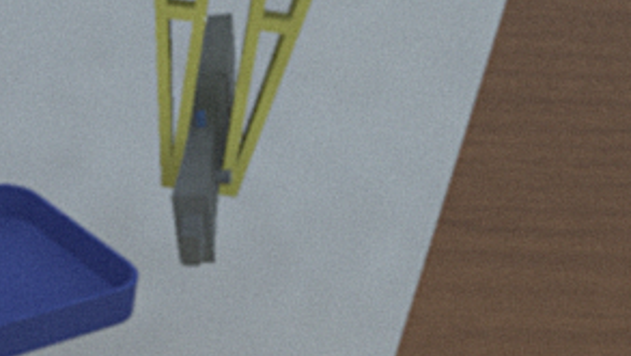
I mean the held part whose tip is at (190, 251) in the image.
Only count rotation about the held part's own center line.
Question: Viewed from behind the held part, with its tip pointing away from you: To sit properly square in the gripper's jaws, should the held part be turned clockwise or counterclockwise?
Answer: Counterclockwise
